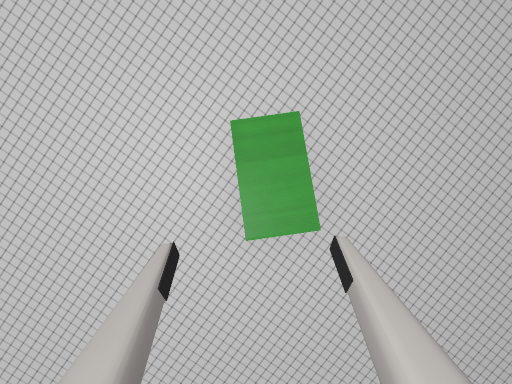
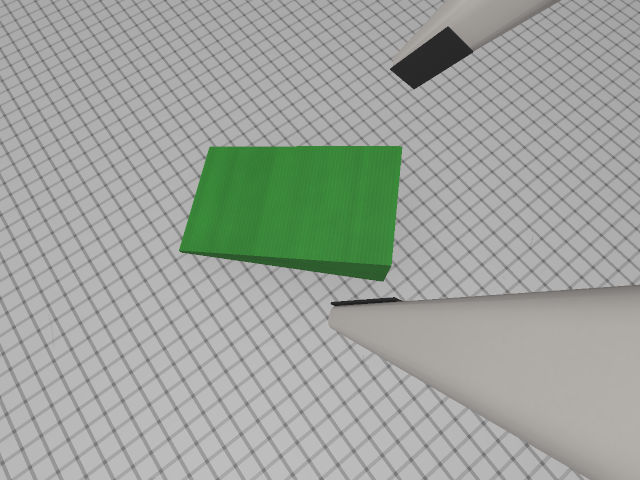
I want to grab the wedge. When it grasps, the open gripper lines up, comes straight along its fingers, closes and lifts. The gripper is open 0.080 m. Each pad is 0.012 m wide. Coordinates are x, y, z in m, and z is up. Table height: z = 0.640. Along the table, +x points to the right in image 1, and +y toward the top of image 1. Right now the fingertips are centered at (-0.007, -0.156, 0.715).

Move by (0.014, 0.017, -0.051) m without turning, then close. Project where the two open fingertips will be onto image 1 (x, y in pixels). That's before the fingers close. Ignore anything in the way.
(219, 202) and (325, 198)

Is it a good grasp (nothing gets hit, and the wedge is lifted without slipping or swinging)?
No.

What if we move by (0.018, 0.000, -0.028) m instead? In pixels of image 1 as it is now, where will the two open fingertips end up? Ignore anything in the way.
(220, 233) and (342, 228)

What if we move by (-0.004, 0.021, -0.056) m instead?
(197, 196) and (300, 192)

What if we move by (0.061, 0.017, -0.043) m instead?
(282, 203) and (392, 199)

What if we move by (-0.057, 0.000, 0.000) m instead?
(65, 249) and (222, 242)

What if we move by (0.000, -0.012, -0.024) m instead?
(191, 253) and (317, 248)

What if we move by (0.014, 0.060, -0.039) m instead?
(215, 142) and (332, 138)
